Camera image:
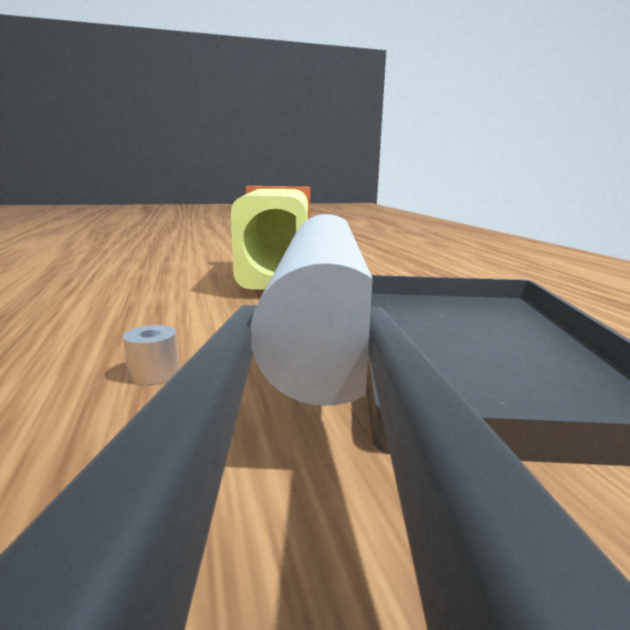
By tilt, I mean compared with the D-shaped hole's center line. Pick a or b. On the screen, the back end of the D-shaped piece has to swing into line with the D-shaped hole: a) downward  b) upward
a
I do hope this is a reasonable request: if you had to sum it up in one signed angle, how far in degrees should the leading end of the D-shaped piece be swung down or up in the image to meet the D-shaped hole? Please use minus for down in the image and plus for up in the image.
+2°
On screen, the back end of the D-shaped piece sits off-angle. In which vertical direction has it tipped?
Up
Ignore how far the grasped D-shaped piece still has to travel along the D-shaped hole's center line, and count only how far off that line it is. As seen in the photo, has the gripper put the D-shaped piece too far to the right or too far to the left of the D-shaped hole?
It has put it too far to the right.
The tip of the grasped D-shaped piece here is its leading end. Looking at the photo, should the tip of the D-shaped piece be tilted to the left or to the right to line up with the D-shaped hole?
To the left.
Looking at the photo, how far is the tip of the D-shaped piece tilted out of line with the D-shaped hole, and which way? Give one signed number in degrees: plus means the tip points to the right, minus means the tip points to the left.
2°
